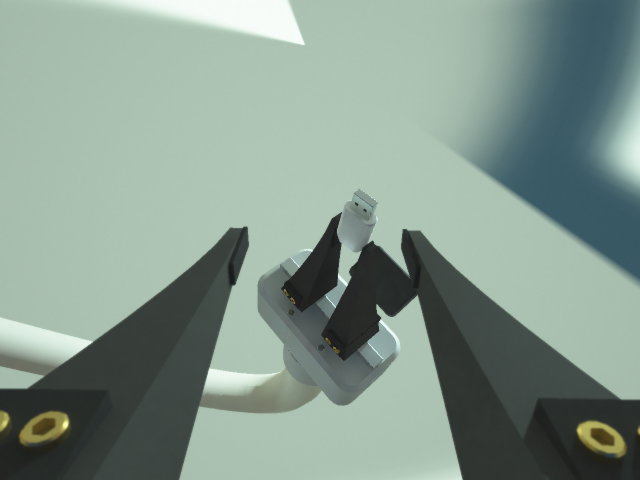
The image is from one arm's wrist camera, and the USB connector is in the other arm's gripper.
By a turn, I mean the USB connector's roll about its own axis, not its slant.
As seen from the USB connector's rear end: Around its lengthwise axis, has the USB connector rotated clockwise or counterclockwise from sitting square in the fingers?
clockwise

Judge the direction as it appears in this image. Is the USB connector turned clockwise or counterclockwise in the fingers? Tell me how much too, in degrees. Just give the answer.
counterclockwise, 8 degrees

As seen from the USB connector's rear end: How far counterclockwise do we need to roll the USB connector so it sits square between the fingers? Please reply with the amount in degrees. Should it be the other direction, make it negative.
8
